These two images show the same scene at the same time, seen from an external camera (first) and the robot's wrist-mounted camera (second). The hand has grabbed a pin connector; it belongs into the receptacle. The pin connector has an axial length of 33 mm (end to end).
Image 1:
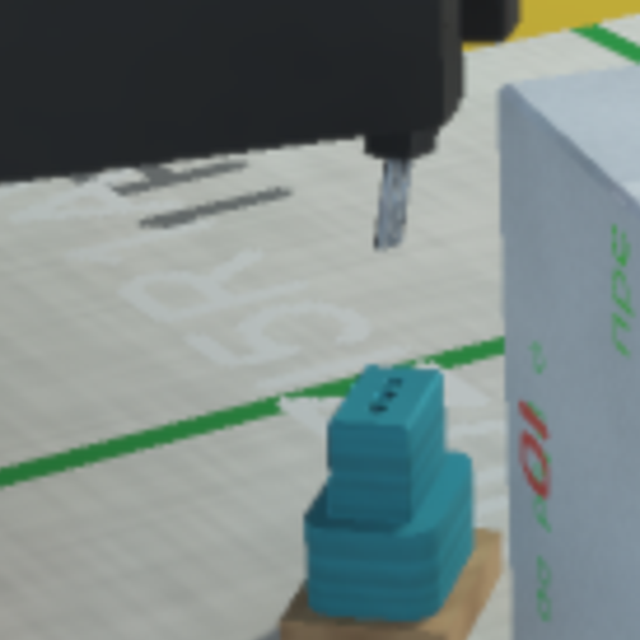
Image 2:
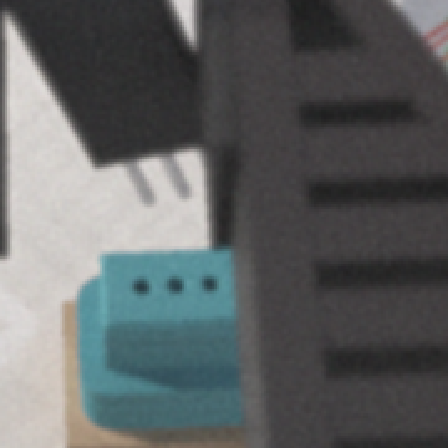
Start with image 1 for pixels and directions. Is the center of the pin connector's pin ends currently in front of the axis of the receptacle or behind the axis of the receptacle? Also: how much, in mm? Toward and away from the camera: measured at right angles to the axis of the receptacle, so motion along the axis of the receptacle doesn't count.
in front, 0.7 mm
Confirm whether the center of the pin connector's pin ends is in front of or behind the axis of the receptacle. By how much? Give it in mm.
in front, 0.7 mm
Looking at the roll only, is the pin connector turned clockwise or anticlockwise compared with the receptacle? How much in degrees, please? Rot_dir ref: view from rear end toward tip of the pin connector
0°
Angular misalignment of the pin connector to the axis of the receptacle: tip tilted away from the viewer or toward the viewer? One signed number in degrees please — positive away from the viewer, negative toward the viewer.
-14
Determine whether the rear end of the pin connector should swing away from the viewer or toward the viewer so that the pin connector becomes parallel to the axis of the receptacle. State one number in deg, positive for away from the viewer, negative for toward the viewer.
-14
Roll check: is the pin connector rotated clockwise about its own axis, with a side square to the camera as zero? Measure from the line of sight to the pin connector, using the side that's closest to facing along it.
yes
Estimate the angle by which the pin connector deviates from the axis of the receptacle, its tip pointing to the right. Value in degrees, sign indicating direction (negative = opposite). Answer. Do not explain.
-9
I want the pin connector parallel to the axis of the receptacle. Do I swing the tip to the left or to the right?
right
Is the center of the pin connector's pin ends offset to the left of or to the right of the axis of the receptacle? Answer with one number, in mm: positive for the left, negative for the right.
-0.6
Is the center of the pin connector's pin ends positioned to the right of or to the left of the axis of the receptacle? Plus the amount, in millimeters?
right, 0.6 mm
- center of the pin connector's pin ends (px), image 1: (388, 246)
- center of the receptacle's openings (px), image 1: (385, 394)
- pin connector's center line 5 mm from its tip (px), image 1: (396, 181)
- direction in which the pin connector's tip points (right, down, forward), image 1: [-0.14, 0.98, 0.11]
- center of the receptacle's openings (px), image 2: (176, 285)
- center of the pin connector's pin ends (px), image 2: (185, 194)
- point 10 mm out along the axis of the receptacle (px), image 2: (178, 221)
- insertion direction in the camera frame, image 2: [0.07, 0.48, 0.87]
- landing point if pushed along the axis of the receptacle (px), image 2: (182, 275)
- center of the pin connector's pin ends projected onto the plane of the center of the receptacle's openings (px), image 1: (394, 397)
